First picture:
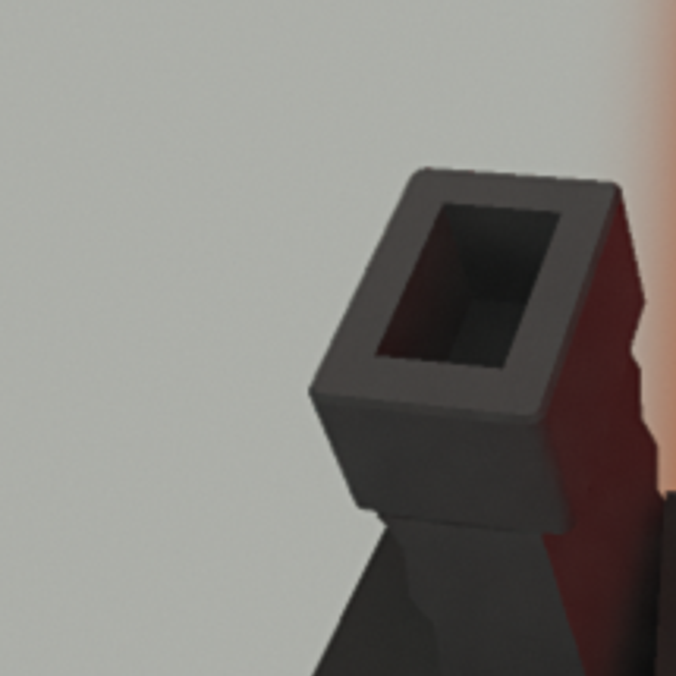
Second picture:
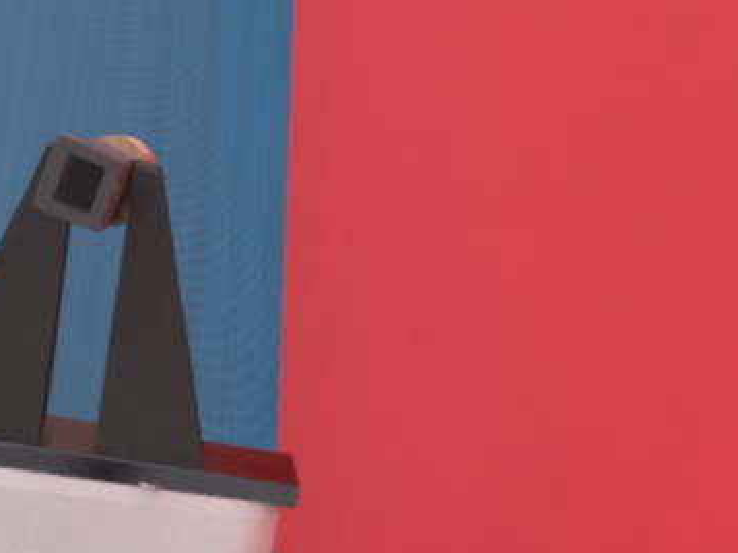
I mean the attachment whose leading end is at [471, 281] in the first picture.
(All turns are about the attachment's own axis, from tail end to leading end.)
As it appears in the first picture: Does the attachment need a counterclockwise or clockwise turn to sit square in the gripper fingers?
Counterclockwise
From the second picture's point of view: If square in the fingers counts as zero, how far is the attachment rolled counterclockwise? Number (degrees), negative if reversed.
-11
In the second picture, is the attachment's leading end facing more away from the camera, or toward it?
Toward
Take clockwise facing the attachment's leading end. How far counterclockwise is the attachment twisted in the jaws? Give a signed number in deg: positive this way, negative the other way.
-11
